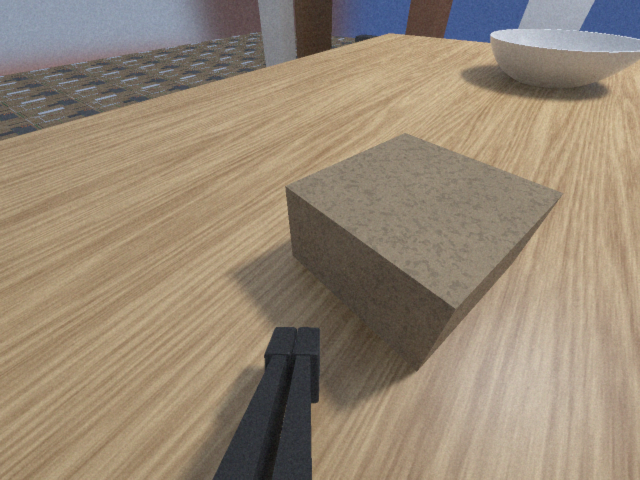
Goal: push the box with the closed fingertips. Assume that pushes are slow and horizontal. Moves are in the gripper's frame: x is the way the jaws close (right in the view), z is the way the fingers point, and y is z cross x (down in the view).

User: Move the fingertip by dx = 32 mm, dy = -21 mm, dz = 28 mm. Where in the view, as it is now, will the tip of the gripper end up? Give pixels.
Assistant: (370, 277)

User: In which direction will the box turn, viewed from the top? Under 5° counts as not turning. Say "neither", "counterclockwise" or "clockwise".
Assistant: neither
